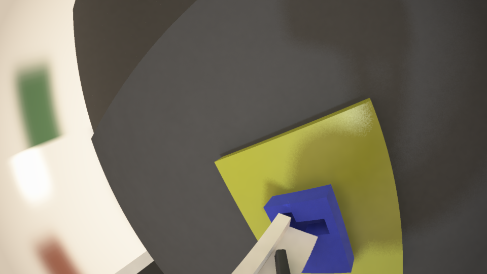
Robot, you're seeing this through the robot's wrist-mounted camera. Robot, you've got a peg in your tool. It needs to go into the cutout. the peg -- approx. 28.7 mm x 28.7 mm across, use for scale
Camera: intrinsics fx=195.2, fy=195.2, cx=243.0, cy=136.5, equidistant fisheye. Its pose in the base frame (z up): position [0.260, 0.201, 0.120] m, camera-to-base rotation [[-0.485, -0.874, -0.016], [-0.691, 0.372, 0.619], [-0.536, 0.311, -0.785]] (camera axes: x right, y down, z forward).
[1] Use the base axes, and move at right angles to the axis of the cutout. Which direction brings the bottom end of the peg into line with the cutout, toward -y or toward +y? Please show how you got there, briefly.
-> Move to the right ≈ 4.2 mm, along [-0.67, -0.74, 0.00]
Move further from the camera ≈ -3.0 mm, along [-0.74, 0.67, 0.00]
y: 4.2 × -0.74 + -3.0 × 0.67 = -5.1 mm
Answer: -y
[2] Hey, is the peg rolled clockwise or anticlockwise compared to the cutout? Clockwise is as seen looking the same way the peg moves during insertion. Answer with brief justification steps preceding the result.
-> Across its tip, its midline runs from (278, 226) to (314, 240)
Matched to the cutout, that would run from (280, 233) to (314, 232)
So it's rolled about 32° clockwise
Answer: Clockwise
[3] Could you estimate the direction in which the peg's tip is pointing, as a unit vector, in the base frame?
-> [0.02, -0.04, -1.00]
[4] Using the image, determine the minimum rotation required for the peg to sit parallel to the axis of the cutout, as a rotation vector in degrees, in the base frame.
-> [2, 1, 0]
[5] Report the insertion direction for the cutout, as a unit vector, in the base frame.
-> [0.00, 0.00, -1.00]
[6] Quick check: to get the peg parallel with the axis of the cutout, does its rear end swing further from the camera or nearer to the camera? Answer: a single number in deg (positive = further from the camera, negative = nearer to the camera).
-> -2
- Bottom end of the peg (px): (296, 233)
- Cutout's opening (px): (305, 228)
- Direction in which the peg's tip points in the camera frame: [0.55, -0.34, 0.76]
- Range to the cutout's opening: 13.7 cm
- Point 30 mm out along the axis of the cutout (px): (288, 262)
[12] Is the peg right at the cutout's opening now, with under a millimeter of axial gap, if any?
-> No
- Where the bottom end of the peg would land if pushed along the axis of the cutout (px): (298, 229)
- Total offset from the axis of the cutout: 5.2 mm
